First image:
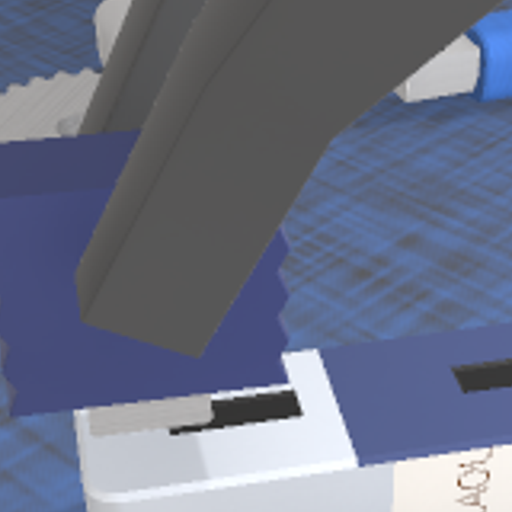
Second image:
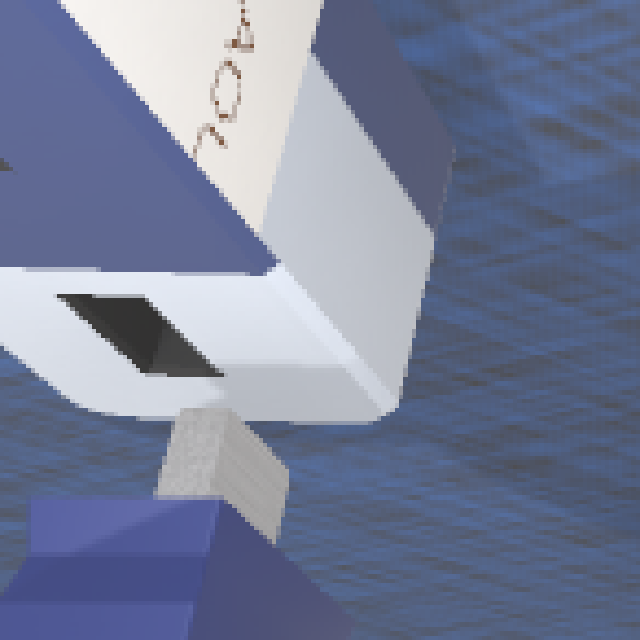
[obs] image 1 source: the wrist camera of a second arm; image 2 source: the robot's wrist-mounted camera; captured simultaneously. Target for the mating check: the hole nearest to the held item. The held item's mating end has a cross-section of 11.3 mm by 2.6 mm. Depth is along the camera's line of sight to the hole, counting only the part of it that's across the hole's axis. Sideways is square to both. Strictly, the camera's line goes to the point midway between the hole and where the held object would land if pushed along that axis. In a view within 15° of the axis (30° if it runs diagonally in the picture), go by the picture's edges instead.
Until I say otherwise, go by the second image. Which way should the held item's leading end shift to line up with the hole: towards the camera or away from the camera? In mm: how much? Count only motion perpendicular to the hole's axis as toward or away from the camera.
towards, 6 mm
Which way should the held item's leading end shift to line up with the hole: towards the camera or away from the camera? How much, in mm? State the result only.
towards, 6 mm
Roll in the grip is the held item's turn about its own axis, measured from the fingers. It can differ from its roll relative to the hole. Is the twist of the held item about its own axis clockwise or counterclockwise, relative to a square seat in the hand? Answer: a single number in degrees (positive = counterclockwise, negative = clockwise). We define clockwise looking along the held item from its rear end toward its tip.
0.0
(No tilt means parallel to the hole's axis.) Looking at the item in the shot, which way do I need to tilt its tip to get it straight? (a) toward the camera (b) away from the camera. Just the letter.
a
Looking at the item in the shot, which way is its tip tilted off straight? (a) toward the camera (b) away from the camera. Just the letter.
b
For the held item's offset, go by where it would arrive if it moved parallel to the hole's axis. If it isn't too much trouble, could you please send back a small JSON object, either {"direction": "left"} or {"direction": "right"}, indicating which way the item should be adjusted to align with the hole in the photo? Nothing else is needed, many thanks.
{"direction": "left"}
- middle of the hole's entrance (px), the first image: (233, 411)
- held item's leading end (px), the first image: (150, 421)
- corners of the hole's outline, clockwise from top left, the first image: (168, 409), (291, 391), (299, 414), (173, 432)
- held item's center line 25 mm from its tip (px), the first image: (129, 185)
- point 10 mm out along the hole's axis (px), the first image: (228, 327)
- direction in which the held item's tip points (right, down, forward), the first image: [-0.01, 0.73, 0.69]
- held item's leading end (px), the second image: (237, 440)
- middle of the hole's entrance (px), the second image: (144, 337)
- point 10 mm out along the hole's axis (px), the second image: (82, 543)
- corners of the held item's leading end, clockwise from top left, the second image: (181, 408), (230, 408), (289, 470), (244, 470)
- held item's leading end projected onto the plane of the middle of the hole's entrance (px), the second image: (251, 387)
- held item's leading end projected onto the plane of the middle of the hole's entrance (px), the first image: (153, 443)
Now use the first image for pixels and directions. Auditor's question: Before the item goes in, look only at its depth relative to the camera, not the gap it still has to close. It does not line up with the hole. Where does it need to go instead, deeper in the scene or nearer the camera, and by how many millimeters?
Deeper in the scene, 4 mm
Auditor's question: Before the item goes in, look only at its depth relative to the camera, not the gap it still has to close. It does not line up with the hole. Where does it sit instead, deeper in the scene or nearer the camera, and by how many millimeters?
Nearer the camera, 4 mm
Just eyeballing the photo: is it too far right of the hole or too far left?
It's too far left.
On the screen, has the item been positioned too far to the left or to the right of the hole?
It has been positioned too far to the left.
